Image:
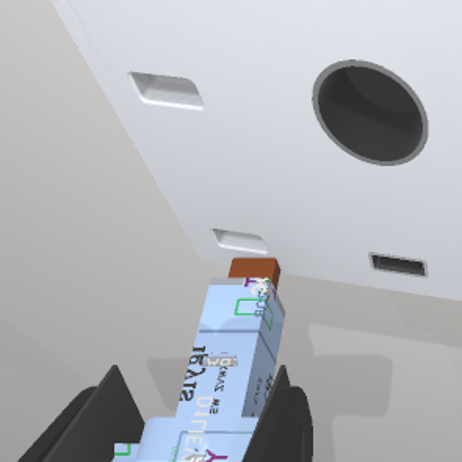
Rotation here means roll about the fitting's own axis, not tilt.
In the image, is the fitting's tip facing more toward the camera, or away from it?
Away
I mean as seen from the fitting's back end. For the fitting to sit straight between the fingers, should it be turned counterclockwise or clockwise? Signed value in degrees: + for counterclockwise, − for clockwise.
0
